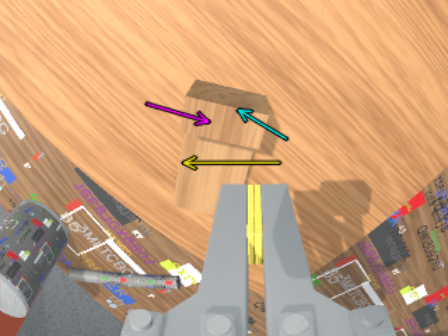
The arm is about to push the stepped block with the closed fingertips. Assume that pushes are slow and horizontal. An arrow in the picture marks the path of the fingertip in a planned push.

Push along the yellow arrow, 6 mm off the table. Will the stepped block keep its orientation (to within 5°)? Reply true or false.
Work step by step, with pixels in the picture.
The push goes from (279, 162) to (184, 162).
In the picture, it goes mostly left.
The center of mass is at (219, 140). Projected to the push's height, it's at (220, 135).
The push's line passes below the center of mass.
Pushing left, below the center of mass, turns it clockwise.
Answer: false
